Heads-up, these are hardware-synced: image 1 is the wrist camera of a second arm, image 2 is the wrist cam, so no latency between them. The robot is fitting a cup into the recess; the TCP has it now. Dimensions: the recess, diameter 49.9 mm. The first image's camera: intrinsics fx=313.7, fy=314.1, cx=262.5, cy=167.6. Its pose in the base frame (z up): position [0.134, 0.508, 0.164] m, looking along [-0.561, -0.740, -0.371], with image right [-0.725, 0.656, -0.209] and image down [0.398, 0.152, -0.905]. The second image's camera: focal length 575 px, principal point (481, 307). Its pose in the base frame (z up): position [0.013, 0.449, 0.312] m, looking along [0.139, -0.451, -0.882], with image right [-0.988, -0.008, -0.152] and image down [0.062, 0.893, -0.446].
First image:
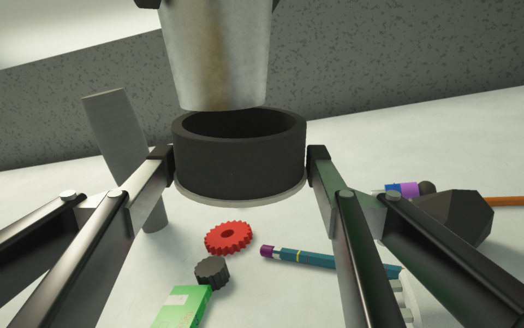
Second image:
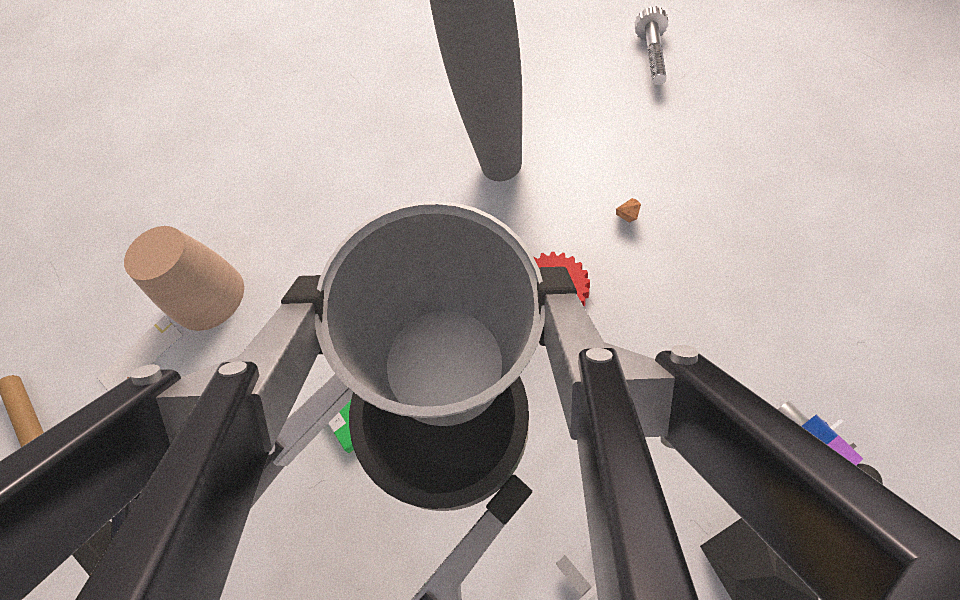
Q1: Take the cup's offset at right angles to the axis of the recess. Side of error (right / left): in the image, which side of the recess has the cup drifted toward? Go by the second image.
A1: Right
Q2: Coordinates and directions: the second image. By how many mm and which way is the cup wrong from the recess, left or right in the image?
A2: 2.0 mm right
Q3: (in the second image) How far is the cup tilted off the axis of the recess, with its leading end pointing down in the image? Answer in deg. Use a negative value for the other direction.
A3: 3.9
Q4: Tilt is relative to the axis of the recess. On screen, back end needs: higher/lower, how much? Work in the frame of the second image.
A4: Lower, 3.9°
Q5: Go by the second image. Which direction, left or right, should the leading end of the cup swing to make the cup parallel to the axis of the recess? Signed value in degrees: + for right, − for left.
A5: 0.8
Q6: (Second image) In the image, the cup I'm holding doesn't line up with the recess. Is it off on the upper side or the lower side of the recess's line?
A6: upper
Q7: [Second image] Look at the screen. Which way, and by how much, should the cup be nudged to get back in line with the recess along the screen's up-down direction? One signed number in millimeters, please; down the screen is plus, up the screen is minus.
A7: +14.9 mm
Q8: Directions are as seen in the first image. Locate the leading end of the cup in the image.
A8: (223, 103)
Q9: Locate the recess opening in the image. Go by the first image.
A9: (239, 120)
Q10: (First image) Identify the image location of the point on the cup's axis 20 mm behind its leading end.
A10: (219, 58)
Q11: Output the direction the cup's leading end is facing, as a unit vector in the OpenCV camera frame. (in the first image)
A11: [0.04, 0.94, 0.35]
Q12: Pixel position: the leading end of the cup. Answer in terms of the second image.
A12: (444, 365)
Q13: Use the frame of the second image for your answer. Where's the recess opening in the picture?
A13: (438, 413)
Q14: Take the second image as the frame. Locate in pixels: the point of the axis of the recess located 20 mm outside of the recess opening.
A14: (432, 404)
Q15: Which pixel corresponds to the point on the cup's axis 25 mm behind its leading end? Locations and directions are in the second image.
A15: (439, 341)
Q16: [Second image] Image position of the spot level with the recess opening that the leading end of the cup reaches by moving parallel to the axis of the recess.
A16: (445, 368)
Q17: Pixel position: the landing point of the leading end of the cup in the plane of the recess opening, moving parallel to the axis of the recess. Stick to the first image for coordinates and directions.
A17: (223, 113)
